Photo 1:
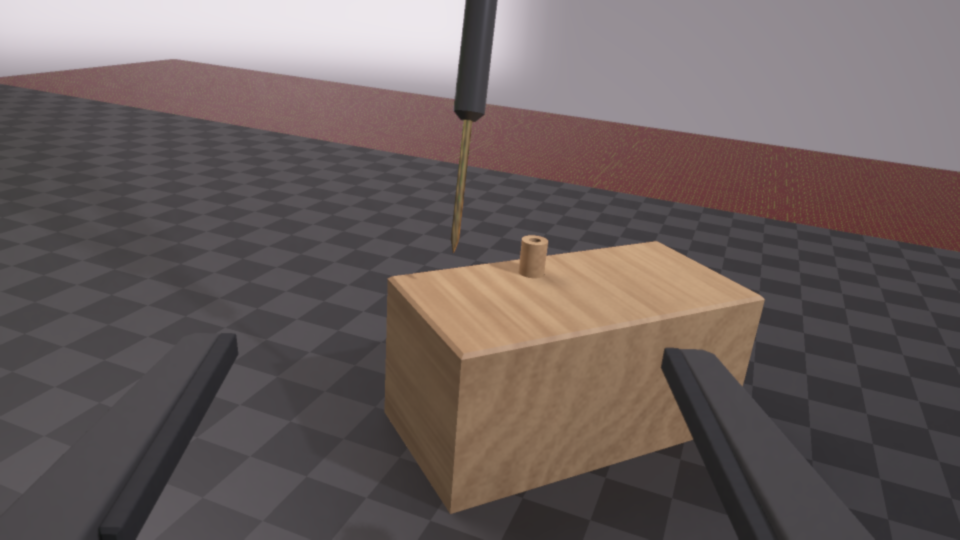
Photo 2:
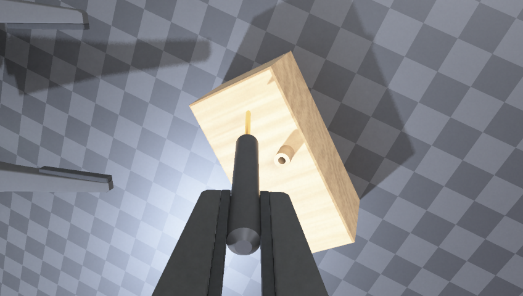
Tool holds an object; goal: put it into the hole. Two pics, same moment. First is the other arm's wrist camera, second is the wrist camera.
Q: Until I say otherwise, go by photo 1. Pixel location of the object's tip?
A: (453, 252)
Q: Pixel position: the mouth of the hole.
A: (535, 240)
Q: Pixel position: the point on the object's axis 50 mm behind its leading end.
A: (475, 51)
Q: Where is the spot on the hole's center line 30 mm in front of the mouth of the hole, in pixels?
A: (547, 131)
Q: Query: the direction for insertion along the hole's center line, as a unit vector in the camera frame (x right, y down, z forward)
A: [-0.07, 0.92, 0.39]
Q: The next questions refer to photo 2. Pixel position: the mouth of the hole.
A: (281, 160)
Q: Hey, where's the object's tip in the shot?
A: (248, 110)
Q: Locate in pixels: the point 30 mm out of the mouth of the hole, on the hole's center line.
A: (263, 192)
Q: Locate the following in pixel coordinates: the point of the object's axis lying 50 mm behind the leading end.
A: (246, 163)
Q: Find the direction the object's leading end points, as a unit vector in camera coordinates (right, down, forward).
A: [-0.02, -0.42, 0.91]
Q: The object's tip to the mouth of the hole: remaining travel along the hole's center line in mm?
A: 0.6 mm
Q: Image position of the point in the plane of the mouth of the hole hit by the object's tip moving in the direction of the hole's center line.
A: (248, 110)
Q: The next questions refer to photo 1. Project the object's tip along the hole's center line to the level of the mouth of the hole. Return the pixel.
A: (453, 255)
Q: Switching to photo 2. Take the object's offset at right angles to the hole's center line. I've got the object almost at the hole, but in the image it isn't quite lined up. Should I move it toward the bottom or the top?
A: bottom
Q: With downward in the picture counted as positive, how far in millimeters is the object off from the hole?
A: -21.9 mm
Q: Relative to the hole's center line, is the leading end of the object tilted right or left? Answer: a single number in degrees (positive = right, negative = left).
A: -17
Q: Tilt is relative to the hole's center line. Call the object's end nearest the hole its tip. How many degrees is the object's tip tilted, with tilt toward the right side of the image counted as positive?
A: -17°
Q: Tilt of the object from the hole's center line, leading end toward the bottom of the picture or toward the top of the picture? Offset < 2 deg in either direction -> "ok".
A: up
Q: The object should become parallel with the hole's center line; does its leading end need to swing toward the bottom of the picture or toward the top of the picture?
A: down
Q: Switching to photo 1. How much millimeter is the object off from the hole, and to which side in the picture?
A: 21.1 mm to the left
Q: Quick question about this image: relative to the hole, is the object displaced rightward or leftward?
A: It's displaced leftward.
